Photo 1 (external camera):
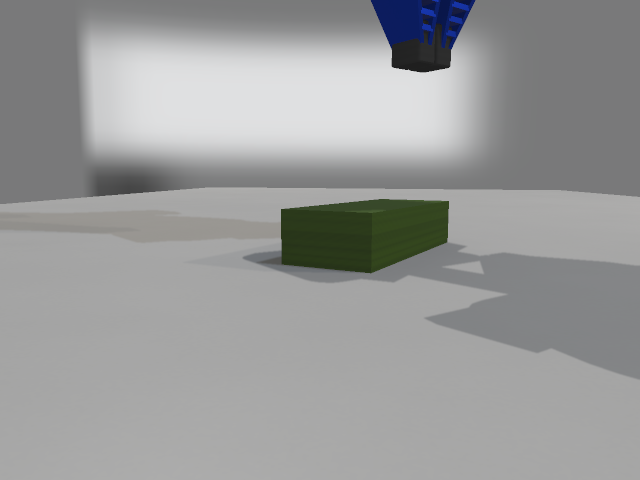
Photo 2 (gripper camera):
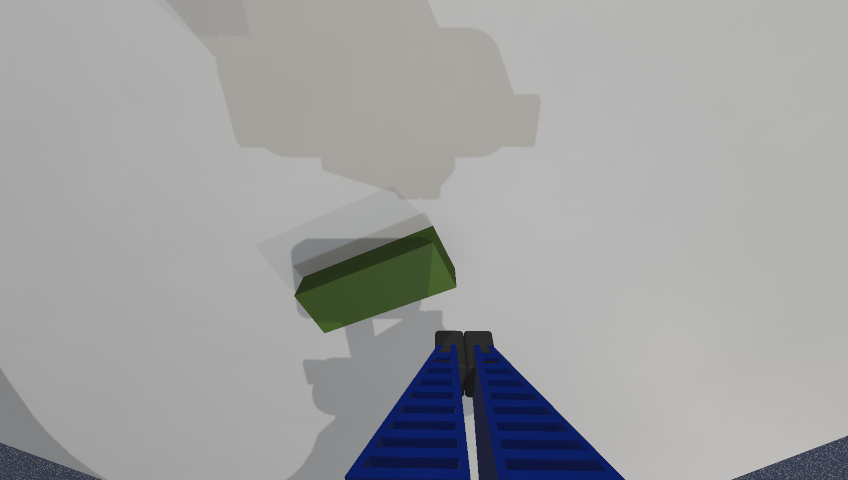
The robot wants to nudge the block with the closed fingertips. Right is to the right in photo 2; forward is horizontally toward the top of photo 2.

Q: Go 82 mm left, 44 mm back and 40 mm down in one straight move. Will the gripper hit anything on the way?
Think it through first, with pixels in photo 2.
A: Path of the gripper's tip: (462, 345) to (281, 344)
Height above the table: 63 mm to 23 mm
Nothing is in the way.
Answer: No
